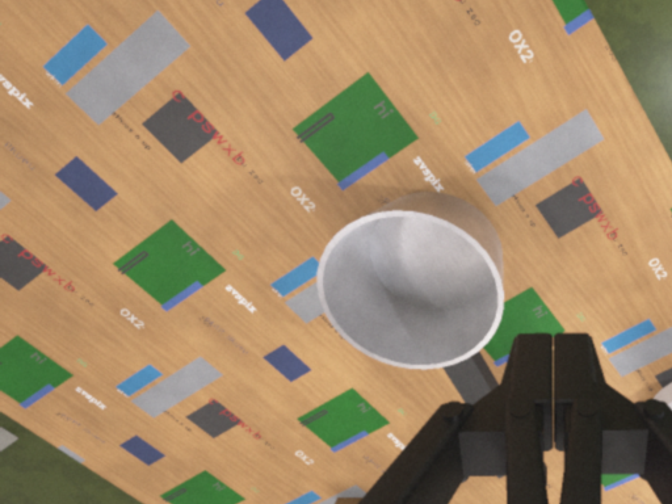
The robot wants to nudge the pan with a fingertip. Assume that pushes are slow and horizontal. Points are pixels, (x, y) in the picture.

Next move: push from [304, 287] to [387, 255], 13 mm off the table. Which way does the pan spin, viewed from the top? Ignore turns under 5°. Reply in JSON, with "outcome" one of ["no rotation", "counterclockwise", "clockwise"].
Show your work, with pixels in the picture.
In the picture, it goes mostly right.
The center of mass is at [435, 284]. Projected to the push's height, it's at [438, 277].
The push's line passes above the center of mass.
Pushing right, above the center of mass, turns it clockwise.
Answer: {"outcome": "clockwise"}
